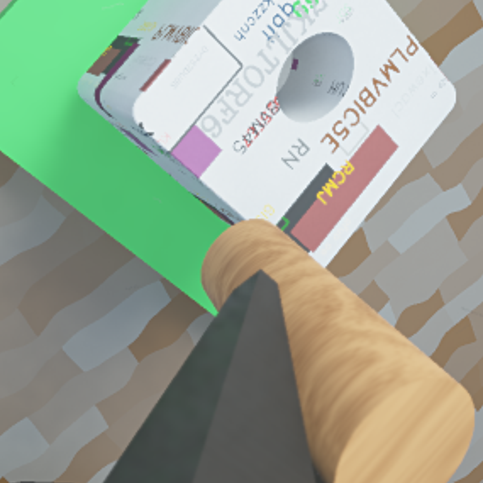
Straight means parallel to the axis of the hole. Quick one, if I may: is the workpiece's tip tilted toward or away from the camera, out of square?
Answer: Away
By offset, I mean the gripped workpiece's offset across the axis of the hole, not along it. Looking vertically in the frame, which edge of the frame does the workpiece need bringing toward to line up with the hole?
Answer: The top edge
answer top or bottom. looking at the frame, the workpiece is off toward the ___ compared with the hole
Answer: bottom
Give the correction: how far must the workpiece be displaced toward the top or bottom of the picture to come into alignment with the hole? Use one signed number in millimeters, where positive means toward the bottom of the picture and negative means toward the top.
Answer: -43.5 mm
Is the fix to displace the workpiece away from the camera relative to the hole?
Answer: Yes
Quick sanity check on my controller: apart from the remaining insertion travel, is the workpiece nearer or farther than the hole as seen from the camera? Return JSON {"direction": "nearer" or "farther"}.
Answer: {"direction": "nearer"}
